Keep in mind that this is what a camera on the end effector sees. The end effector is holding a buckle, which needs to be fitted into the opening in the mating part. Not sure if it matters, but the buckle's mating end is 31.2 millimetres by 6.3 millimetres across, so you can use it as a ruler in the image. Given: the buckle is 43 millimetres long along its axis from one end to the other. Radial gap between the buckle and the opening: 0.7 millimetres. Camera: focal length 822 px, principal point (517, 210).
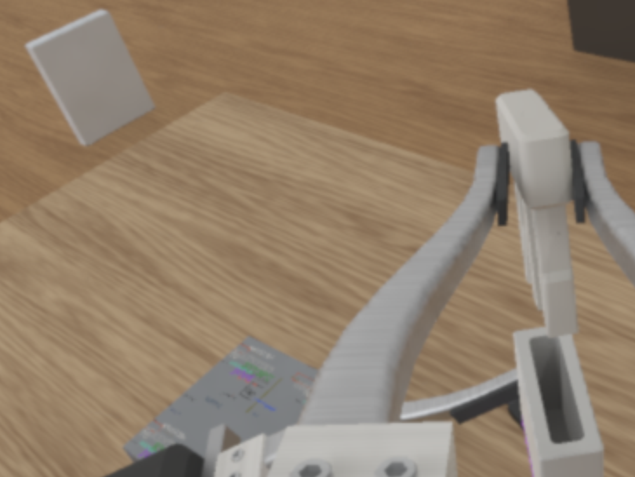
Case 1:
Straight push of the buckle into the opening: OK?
No. Tilt the buckle's rear end 3° right and 15° to the near side, pivoting on its leading end. Then push it straight in.
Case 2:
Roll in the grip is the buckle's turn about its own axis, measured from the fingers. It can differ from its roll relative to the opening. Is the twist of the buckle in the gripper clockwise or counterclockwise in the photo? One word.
counterclockwise
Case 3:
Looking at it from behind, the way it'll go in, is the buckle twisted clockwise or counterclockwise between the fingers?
counterclockwise
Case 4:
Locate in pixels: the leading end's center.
(550, 303)
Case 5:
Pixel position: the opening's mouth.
(554, 385)
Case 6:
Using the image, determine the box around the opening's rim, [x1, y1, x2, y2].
[527, 333, 585, 445]
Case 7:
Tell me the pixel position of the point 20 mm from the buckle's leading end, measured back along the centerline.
(540, 216)
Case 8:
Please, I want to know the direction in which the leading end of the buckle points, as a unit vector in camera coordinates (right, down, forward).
[0.12, 0.92, 0.37]
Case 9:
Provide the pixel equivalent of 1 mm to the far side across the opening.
3.3
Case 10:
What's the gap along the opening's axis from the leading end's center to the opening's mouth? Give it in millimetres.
26 mm
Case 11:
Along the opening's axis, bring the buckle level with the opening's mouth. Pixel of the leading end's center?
(555, 384)
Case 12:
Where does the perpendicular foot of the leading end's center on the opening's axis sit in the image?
(549, 304)
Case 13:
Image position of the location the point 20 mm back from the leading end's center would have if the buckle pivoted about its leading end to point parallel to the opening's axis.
(545, 229)
